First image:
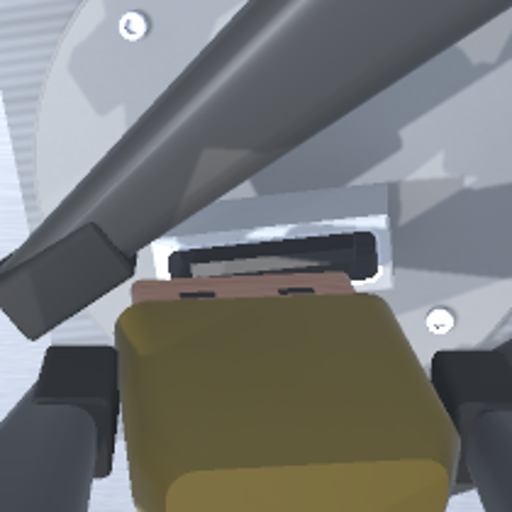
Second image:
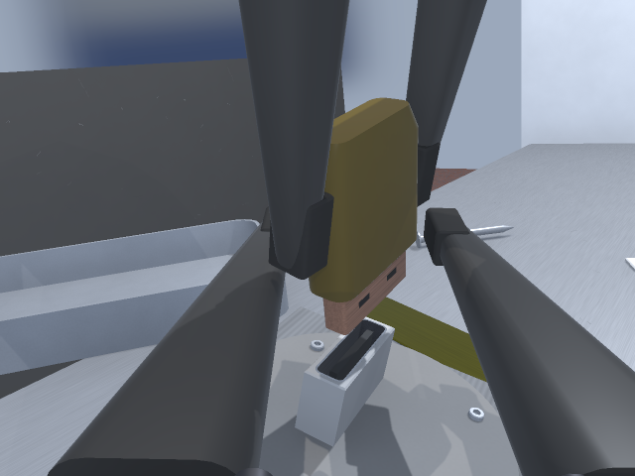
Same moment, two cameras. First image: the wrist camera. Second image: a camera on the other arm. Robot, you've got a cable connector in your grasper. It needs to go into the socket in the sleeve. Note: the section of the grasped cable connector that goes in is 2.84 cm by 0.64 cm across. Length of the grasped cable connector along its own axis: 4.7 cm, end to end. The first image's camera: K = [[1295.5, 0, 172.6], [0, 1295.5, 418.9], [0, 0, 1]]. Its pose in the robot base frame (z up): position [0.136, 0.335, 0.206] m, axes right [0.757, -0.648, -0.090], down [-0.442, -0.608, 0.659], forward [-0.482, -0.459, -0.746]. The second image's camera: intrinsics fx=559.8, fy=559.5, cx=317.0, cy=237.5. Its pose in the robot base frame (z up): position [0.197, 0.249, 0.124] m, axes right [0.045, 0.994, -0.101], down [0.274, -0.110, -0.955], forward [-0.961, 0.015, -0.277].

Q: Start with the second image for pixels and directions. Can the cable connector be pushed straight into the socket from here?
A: No. Tilt the cable connector's rear end 12° right and 10° farther from the camera, pivoting on its tip. Roll it 9° counterclockwise, as seen from its rear end. Shift the cable connector 1.0 mm left and 3.1 mm closer to the camera. Then guide it straight in.
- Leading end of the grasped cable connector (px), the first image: x=240, y=297
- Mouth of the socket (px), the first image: x=271, y=264
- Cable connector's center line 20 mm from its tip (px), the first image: x=264, y=373
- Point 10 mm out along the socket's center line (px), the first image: x=266, y=289
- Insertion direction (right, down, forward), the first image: [0.14, -0.43, 0.89]
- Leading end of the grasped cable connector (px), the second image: x=367, y=300
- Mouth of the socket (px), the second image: x=353, y=347
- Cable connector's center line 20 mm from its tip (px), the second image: x=364, y=230
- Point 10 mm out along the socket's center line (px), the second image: x=360, y=313
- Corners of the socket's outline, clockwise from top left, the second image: x=363, y=318, x=386, y=327, x=341, y=382, x=315, y=370
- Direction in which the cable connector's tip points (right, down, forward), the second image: [0.08, 0.86, 0.51]
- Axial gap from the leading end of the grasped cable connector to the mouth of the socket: 12.3 mm
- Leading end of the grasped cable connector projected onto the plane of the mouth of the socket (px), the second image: x=359, y=341
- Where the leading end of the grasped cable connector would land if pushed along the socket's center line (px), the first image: x=248, y=267
